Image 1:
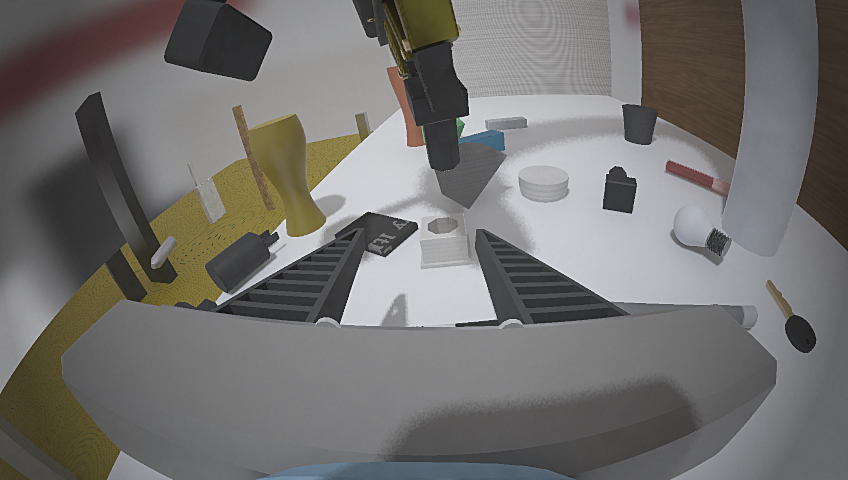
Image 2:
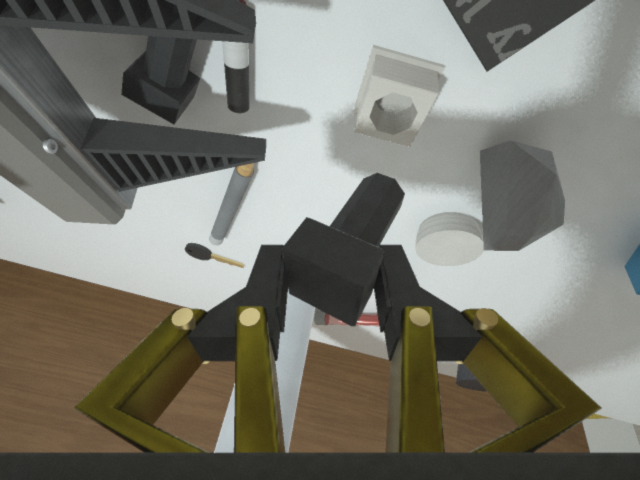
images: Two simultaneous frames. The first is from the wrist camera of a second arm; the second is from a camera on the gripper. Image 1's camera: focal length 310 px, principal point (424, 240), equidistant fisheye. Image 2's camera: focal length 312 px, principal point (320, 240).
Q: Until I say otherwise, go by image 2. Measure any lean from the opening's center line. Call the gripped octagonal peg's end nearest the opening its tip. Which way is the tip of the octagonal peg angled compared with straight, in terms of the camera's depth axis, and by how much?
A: Away from the camera, 5°
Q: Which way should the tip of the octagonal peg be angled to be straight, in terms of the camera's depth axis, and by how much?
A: Toward the camera, 5°
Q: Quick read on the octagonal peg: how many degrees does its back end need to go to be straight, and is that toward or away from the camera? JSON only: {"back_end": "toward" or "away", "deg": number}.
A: {"back_end": "away", "deg": 5}
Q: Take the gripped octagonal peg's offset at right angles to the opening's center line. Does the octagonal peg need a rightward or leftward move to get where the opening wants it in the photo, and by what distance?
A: Rightward, 1.5 mm
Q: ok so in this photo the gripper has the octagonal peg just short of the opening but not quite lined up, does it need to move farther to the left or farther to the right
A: farther to the right
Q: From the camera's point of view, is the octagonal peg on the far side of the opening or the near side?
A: The far side
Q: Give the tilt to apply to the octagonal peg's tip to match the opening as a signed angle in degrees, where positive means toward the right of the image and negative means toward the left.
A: -19°
